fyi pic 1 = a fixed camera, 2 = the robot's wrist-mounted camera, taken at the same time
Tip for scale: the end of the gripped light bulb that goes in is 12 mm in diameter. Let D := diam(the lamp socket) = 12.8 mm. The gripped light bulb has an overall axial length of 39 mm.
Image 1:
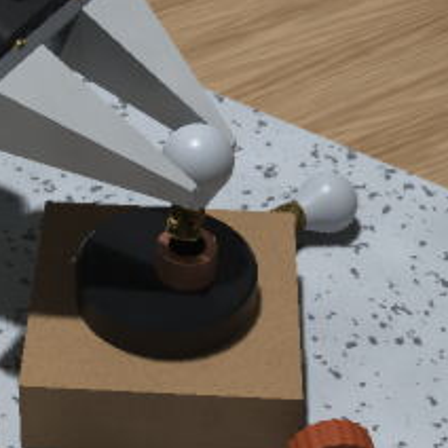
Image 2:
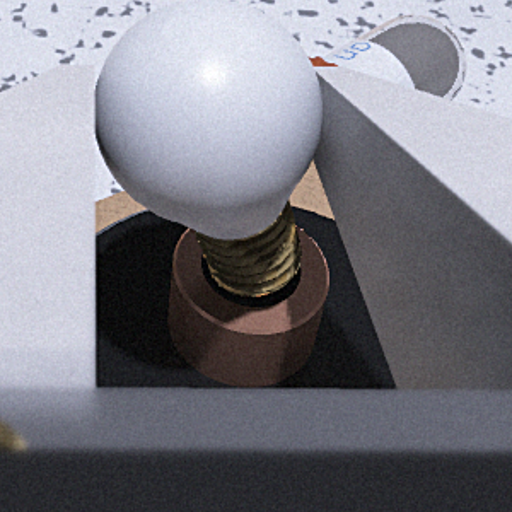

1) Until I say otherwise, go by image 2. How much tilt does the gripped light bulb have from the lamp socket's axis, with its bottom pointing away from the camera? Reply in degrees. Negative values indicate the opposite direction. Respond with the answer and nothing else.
6
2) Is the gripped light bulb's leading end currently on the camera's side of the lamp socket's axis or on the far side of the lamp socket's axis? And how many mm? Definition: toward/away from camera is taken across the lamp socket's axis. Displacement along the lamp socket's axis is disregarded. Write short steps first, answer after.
Image 2: bottom at [255, 258], lamp socket at [250, 266]
Image 1: bottom at [182, 233], lamp socket at [187, 244]
Let g be the gap along the axis, d the offset away from image 2's camera, and s the offset to the right in image 2
s ≈ 0.4 mm
In image 2 it looks 1.0 mm out along the axis: 0.63 g + 0.78 d = 1.0
In image 1 it looks 3.6 mm out along the axis: 0.74 g - 0.44 d - 0.5 s = 3.6
Solving: g = 4.0 mm, d = -1.9 mm
Answer: 1.9 mm to the camera's side
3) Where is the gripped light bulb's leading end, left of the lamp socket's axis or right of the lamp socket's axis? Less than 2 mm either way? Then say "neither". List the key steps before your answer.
Bottom at [255, 258], lamp socket at [250, 266]
Gap along the axis ≈ 4.0 mm
Pushed straight in, it lands at [252, 278]
Its miss has a component of 3.3 px right
Scale that way ≈ 7.97 px/mm
Offset = 3.3 / 7.97 = 0.4 mm
Answer: neither
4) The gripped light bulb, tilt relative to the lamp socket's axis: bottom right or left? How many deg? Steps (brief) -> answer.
Bottom at [255, 258]
30 mm back along its center line: [198, 89]
If it were straight, that would be at [288, 76]
The difference has a component of 85.9 px left
At about 9.68 px/mm, that's 85.9 / 9.68 = 8.9 mm
Its tail end leans asin(8.9 / 30) = 17° that way, so its bottom points right
Answer: 17° right
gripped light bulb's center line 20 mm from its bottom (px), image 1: [193, 178]
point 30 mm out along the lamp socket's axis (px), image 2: [282, 92]
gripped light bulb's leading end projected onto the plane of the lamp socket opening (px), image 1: [182, 242]
